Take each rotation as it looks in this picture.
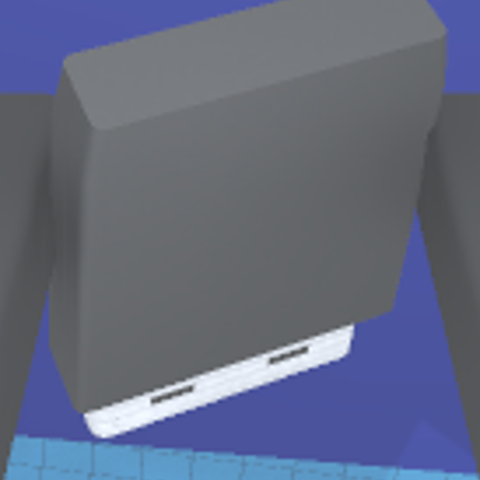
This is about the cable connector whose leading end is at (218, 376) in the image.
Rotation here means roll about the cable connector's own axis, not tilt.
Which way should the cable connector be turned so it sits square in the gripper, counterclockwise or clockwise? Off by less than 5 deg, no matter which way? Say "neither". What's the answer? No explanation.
clockwise
